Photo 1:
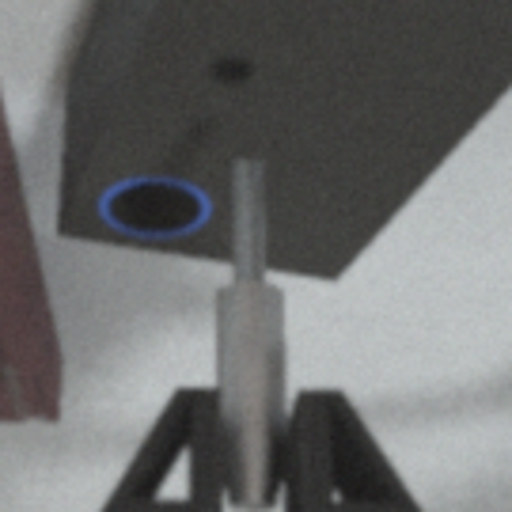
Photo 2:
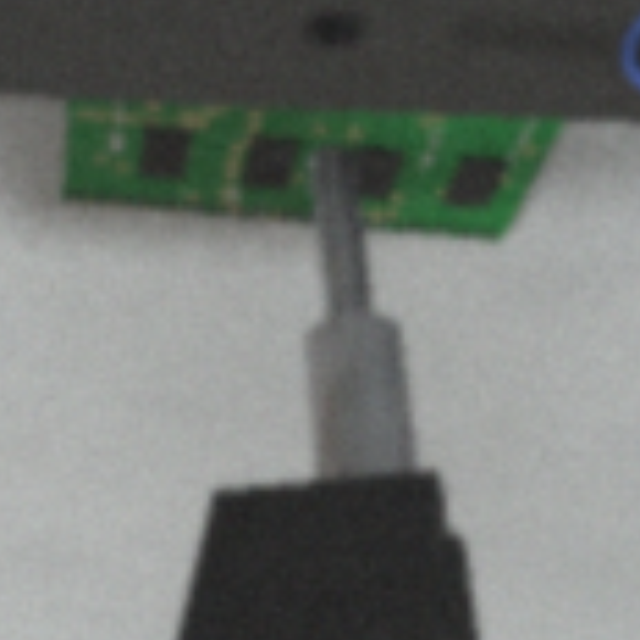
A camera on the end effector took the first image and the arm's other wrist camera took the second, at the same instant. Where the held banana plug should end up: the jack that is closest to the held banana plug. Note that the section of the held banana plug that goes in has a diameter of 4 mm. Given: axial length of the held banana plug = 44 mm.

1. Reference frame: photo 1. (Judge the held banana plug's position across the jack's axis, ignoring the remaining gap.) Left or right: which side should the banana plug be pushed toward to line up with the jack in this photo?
left
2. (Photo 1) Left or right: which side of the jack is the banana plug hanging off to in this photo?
right
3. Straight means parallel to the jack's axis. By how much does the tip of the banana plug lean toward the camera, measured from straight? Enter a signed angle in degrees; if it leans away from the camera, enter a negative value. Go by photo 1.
5°
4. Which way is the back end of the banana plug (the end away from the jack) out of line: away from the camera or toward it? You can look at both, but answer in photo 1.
Away from the camera
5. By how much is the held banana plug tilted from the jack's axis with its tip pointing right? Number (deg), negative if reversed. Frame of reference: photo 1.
1
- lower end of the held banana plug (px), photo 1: [247, 162]
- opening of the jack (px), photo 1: [231, 70]
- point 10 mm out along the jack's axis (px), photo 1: [233, 132]
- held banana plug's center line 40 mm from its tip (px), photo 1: [252, 475]
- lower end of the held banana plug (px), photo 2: [332, 152]
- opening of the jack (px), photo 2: [334, 29]
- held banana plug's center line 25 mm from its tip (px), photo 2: [360, 415]
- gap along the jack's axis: 14.5 mm
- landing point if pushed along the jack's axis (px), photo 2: [332, 16]
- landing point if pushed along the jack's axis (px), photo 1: [245, 71]
